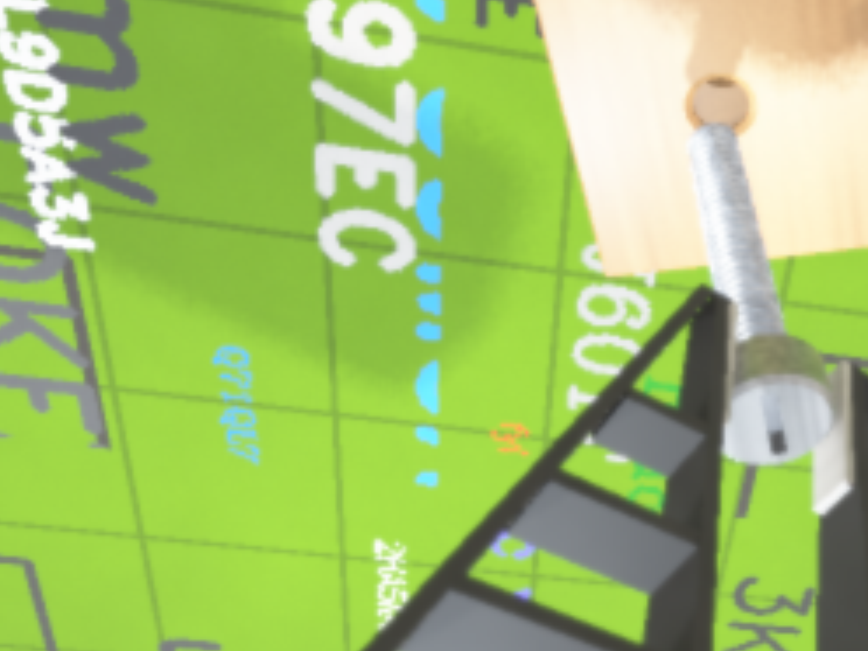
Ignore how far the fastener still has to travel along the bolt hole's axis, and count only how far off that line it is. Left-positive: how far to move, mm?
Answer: -1 mm

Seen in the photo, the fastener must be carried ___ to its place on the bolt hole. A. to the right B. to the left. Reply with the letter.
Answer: A

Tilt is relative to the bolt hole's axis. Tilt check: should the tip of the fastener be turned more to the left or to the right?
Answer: right

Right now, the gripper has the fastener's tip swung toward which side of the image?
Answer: Left

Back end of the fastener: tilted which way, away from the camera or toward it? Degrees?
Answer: Away from the camera, 5.3°

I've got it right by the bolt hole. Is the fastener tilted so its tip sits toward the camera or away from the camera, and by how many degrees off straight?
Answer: Tip toward the camera, 5.3°
